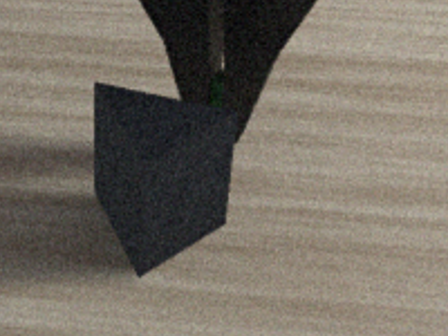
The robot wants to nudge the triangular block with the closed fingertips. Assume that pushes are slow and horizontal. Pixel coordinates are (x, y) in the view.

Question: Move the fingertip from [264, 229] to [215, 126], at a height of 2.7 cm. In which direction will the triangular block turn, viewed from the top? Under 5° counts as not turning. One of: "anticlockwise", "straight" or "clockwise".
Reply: anticlockwise

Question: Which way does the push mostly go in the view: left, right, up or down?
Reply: up
